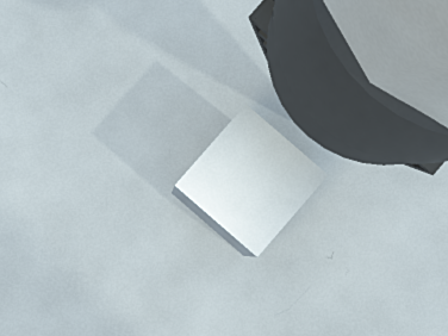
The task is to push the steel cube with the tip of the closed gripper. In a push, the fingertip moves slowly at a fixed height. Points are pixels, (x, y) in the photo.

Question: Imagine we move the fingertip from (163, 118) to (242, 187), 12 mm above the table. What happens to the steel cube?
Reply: It slides along with almost no turn.
